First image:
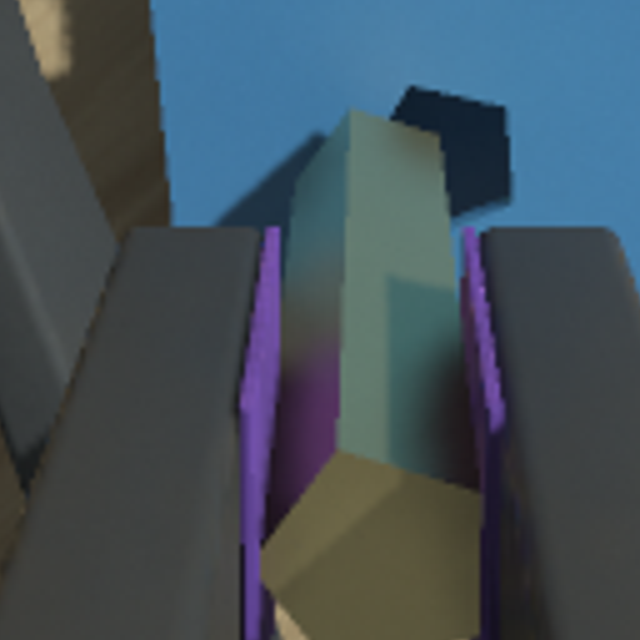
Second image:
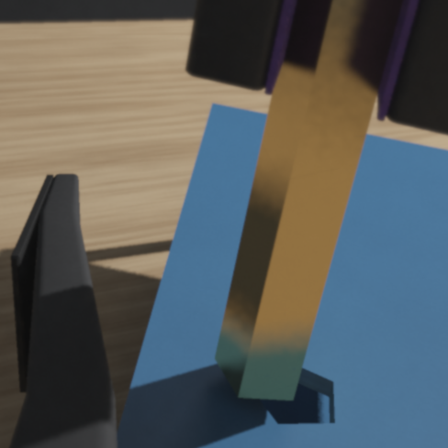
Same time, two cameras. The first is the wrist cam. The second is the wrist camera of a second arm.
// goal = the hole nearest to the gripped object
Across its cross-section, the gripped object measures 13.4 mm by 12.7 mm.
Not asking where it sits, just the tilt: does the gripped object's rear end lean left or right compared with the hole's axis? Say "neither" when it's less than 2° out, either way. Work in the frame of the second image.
neither

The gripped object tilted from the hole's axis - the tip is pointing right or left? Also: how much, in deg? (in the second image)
0.0°

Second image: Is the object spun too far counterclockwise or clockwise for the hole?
Clockwise

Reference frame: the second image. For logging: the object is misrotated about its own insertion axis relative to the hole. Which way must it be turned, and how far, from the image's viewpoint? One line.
counterclockwise 4.9 degrees
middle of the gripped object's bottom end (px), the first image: (374, 181)
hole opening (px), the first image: (442, 161)
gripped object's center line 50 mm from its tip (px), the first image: (376, 379)
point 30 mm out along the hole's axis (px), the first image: (453, 261)
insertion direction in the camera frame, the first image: [-0.01, -0.18, 0.98]
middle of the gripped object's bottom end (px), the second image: (259, 371)
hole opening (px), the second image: (294, 392)
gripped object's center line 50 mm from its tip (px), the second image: (333, 69)
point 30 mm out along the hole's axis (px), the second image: (339, 229)
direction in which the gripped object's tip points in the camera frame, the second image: [-0.15, 0.90, 0.41]
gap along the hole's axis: 3.0 mm
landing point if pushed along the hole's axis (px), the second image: (255, 386)
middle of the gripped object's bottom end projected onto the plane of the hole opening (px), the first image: (374, 172)
